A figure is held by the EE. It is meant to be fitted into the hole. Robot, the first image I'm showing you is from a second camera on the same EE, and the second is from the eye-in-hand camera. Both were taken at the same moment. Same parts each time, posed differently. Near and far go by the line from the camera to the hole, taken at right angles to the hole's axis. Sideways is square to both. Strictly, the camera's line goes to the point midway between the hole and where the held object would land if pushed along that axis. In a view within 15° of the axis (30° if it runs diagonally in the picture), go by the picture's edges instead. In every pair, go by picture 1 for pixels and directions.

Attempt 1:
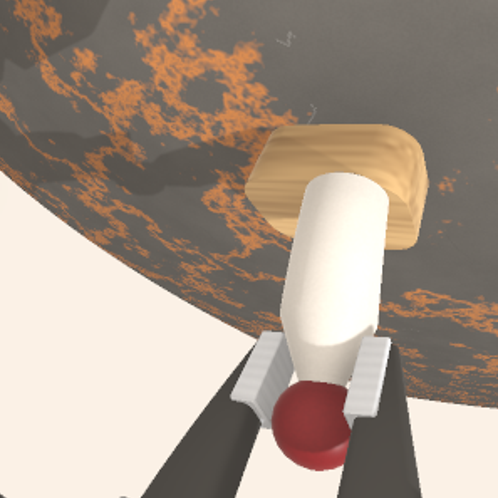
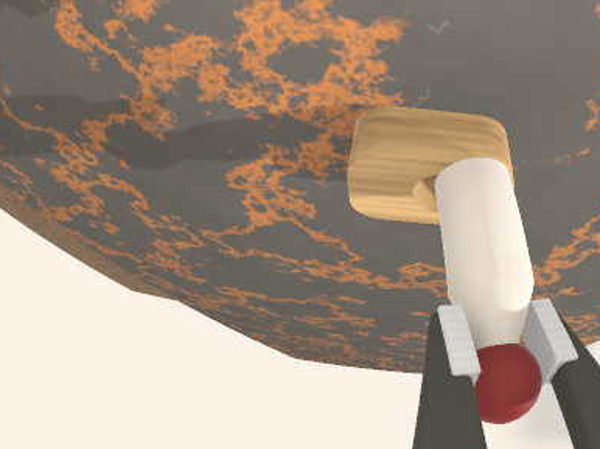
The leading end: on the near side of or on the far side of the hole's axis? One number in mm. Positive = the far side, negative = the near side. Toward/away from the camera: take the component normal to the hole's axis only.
-13.4

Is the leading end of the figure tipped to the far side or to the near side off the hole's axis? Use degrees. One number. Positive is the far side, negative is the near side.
4

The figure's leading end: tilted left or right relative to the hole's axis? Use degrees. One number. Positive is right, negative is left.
-7
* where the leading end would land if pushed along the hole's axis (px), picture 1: (349, 191)
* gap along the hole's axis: 1.9 mm

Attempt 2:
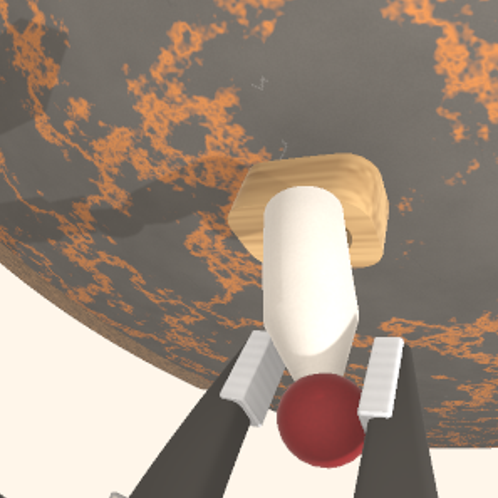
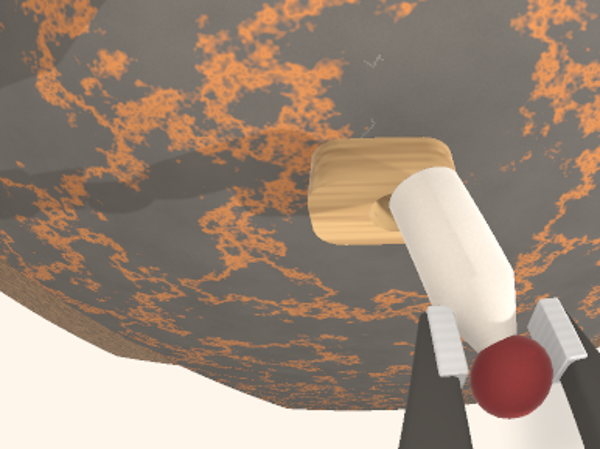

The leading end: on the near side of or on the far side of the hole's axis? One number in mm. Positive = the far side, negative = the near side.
-20.2

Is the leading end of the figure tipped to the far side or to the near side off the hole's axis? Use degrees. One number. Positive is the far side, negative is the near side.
8

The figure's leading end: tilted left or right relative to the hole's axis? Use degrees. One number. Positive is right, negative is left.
-15
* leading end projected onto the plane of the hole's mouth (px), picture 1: (310, 193)
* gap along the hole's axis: 7.9 mm

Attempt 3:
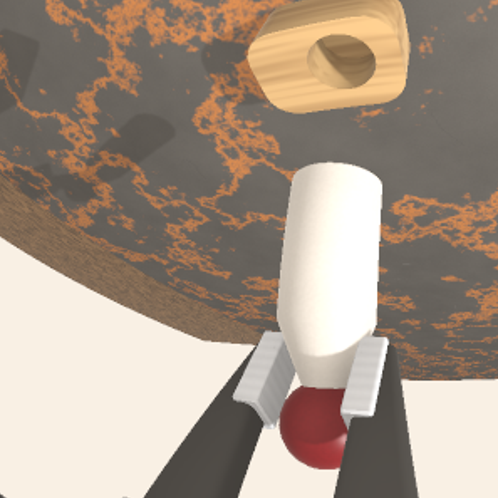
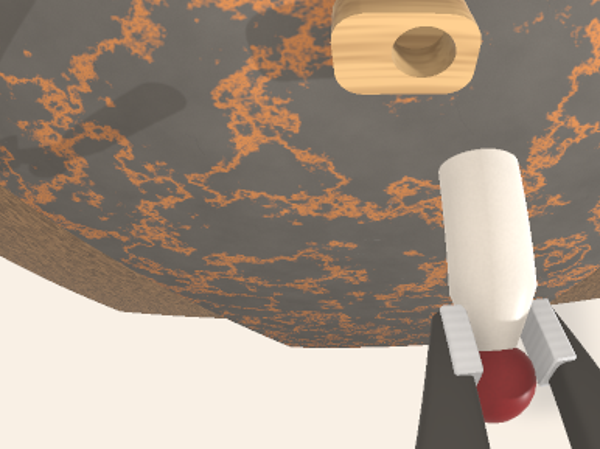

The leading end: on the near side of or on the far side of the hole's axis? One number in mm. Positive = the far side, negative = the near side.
-3.5

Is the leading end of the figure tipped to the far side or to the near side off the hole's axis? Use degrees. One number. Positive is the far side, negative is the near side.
-8

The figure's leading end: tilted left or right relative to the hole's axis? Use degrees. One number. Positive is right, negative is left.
-4
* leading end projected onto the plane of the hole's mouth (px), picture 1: (365, 60)
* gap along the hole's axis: 51.3 mm

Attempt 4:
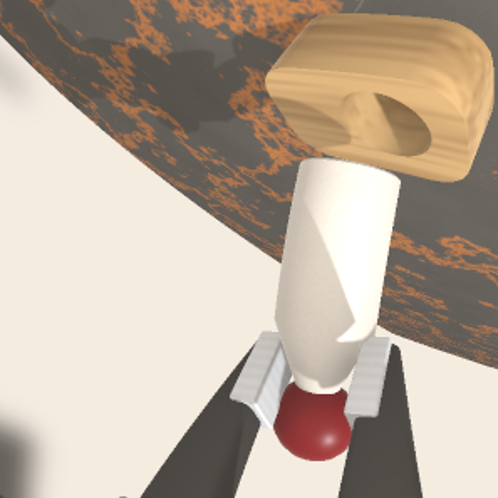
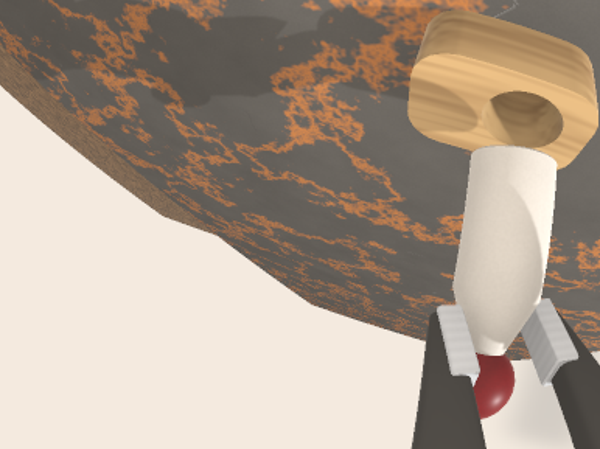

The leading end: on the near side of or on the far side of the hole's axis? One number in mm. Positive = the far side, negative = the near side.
-0.2

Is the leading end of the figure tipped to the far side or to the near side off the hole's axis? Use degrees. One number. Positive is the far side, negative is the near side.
-12

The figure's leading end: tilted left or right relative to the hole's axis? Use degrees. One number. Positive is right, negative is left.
-16
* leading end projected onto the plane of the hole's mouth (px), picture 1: (377, 122)
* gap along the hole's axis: 14.4 mm

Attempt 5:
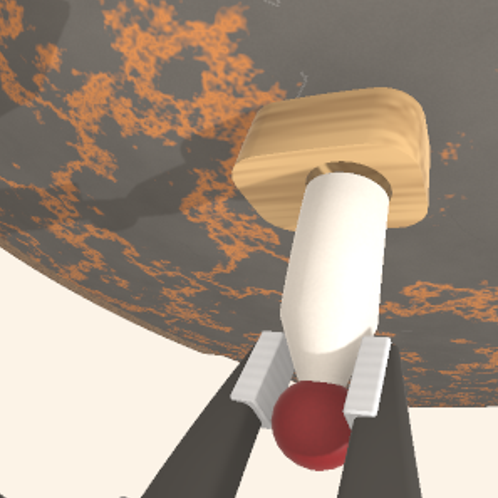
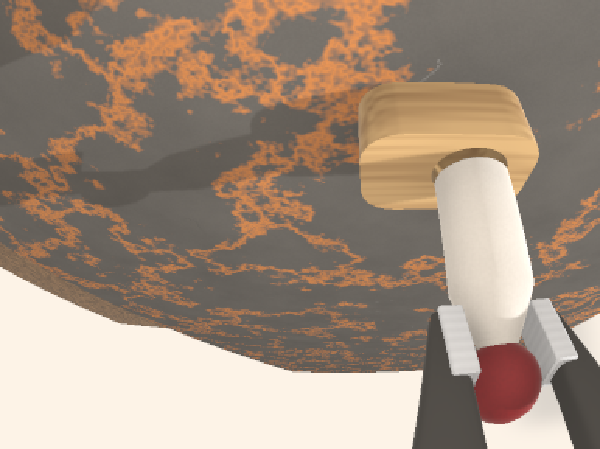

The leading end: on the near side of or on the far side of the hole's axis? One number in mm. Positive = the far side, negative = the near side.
0.0

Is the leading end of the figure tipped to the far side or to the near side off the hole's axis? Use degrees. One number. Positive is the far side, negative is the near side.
0

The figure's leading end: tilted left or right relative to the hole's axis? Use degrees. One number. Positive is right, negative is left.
0
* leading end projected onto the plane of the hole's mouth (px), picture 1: (348, 190)
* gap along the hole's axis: 2.6 mm
